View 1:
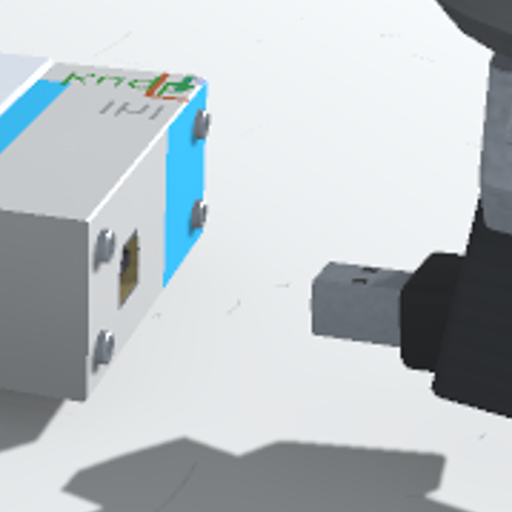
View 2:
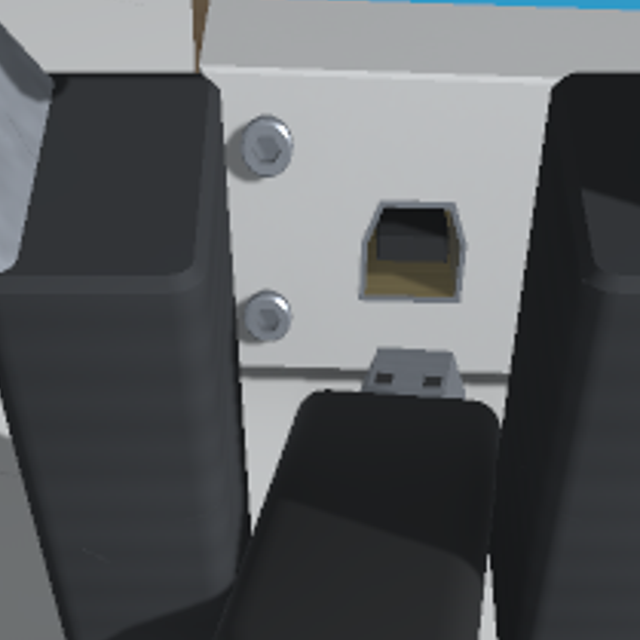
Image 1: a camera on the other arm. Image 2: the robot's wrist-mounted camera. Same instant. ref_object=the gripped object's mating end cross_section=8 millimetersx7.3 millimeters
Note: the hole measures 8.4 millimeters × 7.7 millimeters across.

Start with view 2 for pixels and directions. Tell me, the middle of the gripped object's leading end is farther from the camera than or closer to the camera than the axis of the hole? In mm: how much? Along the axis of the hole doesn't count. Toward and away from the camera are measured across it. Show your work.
View 2: tip at (413, 395), hole at (413, 253)
View 1: tip at (321, 296), hole at (129, 267)
Let g be the gap along the axis, d the offset away from view 2's camera, and s the offset to the right in view 2
s ≈ -1.2 mm
In view 2 it looks 9.7 mm out along the axis: 0.41 g + 0.91 d + 0.01 s = 9.7
In view 1 it looks 24.1 mm out along the axis: 0.97 g + 0.14 d + 0.2 s = 24.1
Solving: g = 25.2 mm, d = -0.7 mm
Final answer: closer, 0.7 mm
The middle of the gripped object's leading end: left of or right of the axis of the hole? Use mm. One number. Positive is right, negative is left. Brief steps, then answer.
Tip at (413, 395), hole at (413, 253)
Gap along the axis ≈ 25.2 mm
Pushed straight in, it lands at (399, 248)
Its miss has a component of 13.1 px left
Scale that way ≈ 11.15 px/mm
Offset = 13.1 / 11.15 = 1.2 mm
Final answer: -1.2
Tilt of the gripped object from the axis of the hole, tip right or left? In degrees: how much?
right, 8°
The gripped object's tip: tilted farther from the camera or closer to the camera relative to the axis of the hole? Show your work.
If it were straight, the gripped object would be seen about 29° from end-on
It's seen about 24° from end-on
Its tail end leans 29 - 24 = 5° closer to the camera, so its tip points farther from the camera
Final answer: farther
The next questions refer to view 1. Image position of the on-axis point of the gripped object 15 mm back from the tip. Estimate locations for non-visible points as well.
(442, 312)
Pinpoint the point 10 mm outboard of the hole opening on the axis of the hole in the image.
(204, 277)
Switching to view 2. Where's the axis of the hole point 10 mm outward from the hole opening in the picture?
(419, 306)
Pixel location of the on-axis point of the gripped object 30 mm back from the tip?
(364, 611)
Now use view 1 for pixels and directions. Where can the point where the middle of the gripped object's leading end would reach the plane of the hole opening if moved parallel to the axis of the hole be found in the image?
(126, 268)
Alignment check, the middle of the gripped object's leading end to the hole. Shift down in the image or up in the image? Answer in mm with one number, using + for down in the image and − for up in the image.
-0.2
